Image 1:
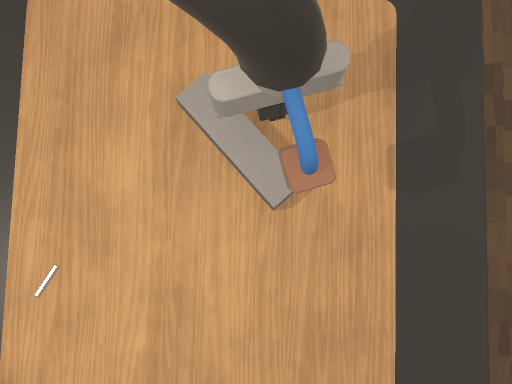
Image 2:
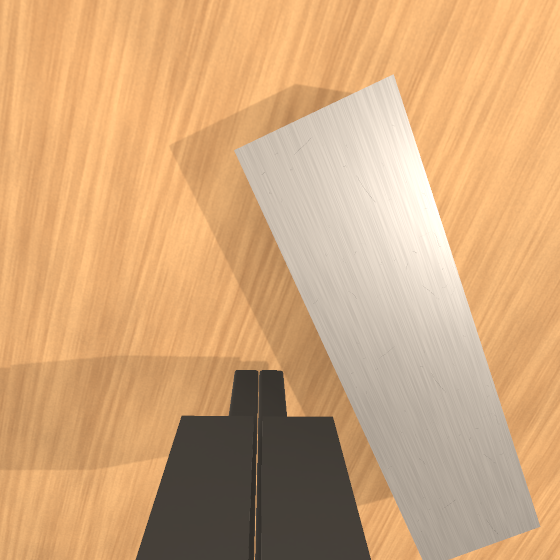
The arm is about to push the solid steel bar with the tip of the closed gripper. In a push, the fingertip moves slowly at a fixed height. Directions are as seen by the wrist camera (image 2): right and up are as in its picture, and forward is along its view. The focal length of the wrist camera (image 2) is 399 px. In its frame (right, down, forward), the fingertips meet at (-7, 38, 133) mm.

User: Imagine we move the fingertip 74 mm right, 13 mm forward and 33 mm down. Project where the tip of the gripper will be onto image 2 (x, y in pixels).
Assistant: (462, 475)

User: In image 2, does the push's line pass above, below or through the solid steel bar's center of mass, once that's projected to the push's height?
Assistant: Below it

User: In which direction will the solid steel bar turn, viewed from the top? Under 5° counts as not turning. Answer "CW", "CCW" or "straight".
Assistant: CCW

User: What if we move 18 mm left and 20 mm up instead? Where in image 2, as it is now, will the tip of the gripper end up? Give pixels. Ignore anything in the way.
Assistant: (205, 334)
